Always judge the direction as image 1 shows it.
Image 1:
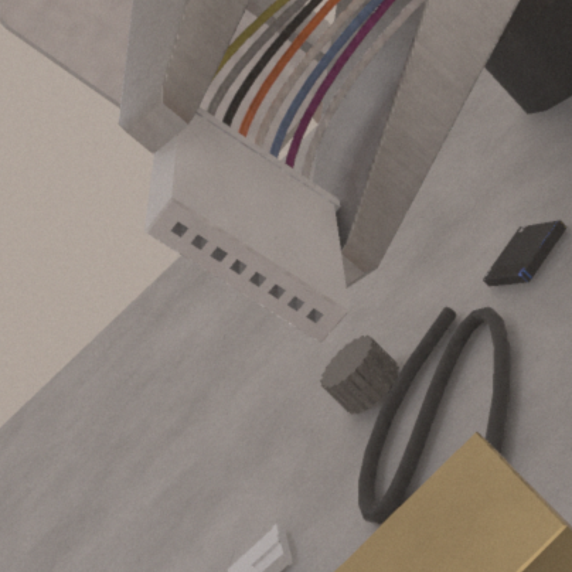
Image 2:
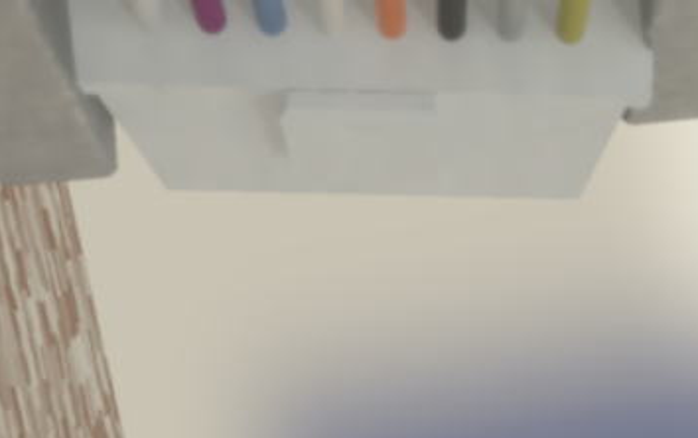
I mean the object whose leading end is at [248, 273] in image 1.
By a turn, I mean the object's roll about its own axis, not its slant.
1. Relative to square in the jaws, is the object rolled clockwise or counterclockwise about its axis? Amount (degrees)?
Counterclockwise, 7°
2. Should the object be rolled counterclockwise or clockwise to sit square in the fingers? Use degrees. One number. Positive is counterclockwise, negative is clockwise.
-7
